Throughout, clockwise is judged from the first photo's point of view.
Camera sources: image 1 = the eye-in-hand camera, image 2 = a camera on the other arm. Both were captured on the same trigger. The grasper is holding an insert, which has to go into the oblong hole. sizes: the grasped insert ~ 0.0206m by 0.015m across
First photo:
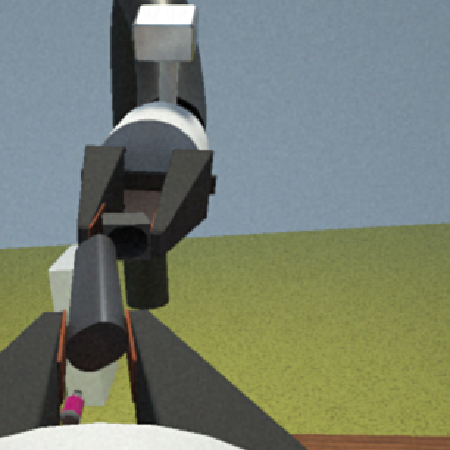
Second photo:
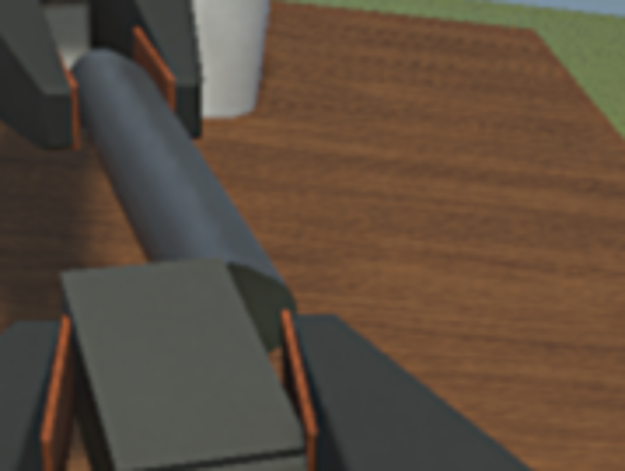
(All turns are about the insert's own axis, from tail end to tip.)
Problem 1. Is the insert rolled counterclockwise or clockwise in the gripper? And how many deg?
counterclockwise, 31°
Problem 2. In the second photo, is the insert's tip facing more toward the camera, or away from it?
toward
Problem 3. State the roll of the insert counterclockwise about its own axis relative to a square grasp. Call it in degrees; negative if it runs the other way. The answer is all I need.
31
